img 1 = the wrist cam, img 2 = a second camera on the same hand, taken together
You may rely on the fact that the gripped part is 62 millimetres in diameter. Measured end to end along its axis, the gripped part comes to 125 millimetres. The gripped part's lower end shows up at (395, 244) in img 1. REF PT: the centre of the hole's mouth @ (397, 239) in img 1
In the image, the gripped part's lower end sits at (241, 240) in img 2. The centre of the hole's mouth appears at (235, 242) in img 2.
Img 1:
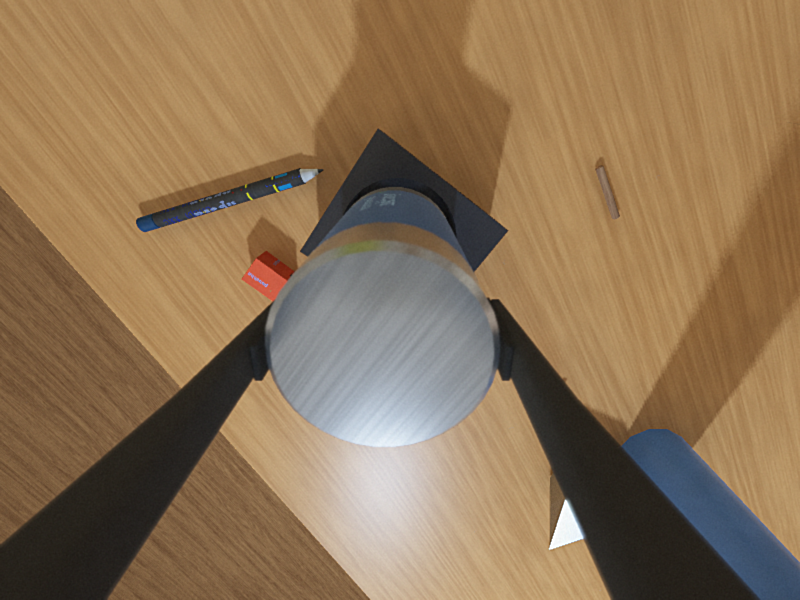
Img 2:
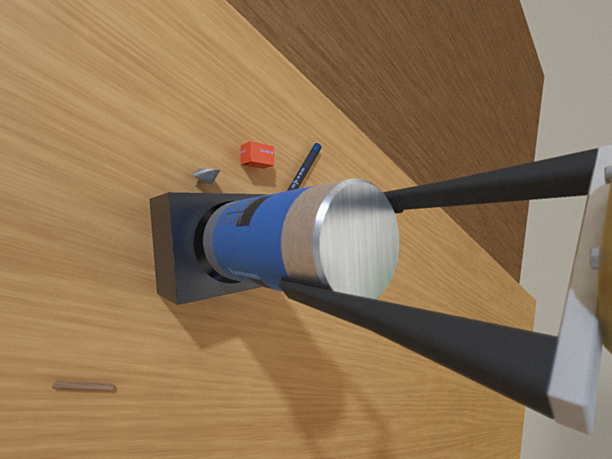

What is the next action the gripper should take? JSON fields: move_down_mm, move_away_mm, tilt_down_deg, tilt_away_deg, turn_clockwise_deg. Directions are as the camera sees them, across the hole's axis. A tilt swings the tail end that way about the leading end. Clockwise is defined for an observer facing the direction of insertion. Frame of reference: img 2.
{"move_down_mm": 1.5, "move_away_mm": -0.1, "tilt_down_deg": 0, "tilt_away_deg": 0, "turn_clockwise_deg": 0}
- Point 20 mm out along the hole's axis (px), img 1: (397, 247)
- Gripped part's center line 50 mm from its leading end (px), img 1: (392, 272)
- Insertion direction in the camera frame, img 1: [0.00, -0.38, 0.92]
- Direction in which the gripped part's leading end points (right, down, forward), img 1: [0.00, -0.39, 0.92]
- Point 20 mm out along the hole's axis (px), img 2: (247, 242)
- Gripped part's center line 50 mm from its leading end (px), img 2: (276, 241)
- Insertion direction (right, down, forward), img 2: [-0.66, -0.01, 0.75]
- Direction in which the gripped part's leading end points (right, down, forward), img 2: [-0.65, 0.00, 0.76]
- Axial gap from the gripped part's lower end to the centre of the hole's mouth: 9 mm
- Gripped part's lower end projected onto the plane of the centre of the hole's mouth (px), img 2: (235, 240)
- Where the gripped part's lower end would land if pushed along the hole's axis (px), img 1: (395, 241)
